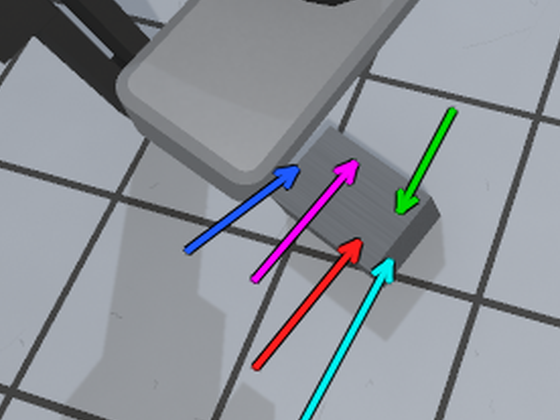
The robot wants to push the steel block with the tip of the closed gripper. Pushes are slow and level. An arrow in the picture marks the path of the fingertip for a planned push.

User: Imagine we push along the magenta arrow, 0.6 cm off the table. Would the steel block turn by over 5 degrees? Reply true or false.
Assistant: true
